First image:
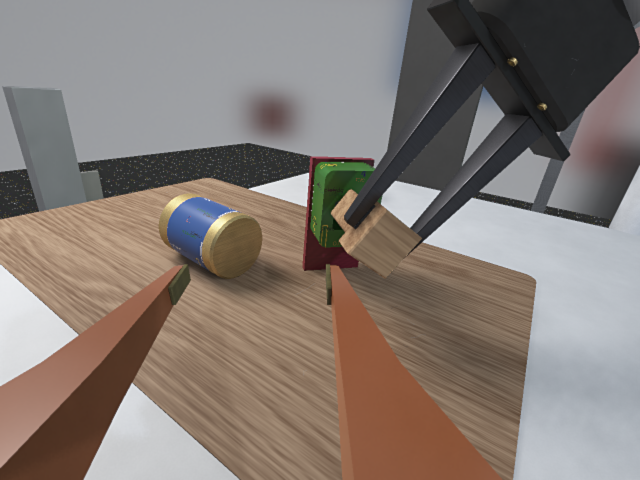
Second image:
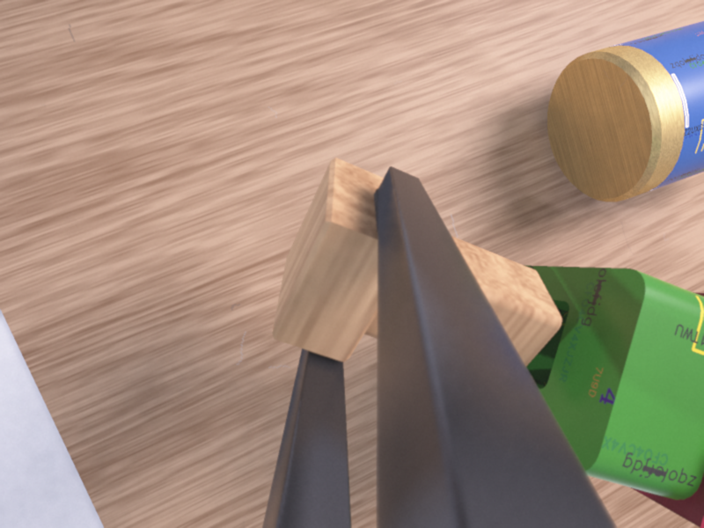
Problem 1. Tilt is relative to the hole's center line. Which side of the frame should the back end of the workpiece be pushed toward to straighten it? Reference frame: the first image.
Right

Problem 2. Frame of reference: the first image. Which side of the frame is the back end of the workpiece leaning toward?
Left

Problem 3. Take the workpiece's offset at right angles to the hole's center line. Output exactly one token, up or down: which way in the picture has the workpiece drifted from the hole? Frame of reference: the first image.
up

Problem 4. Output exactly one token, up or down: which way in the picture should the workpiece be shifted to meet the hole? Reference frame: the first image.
down

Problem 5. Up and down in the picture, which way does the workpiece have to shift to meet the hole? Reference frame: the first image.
Down

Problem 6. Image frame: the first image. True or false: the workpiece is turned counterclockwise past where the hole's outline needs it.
False

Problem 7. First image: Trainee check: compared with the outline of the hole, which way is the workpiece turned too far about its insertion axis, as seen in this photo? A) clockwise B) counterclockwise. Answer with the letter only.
A

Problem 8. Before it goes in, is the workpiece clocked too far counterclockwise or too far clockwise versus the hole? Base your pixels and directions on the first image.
clockwise

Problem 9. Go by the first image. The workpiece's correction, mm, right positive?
2 mm

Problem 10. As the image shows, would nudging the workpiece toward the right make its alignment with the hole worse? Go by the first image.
No

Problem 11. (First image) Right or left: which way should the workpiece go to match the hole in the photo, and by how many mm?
Right, 2 mm
